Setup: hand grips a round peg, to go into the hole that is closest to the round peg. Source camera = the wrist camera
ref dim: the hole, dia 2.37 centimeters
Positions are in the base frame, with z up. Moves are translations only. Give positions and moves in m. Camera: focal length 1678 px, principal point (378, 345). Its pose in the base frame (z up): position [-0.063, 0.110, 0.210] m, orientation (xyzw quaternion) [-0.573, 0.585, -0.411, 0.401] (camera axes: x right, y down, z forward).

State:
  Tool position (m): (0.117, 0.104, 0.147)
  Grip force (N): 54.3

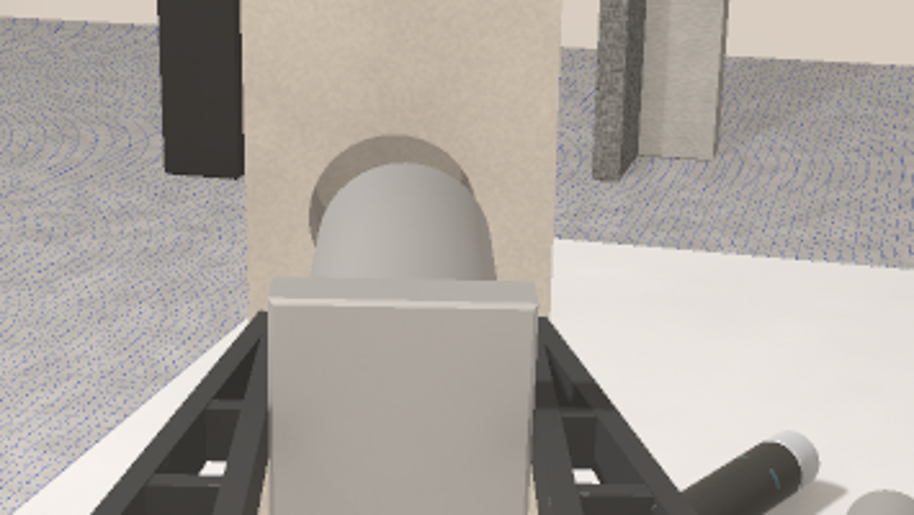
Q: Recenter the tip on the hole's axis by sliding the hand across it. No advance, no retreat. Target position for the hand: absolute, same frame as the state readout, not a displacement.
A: (0.117, 0.105, 0.146)

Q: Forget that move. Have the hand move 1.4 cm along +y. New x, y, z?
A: (0.117, 0.118, 0.147)
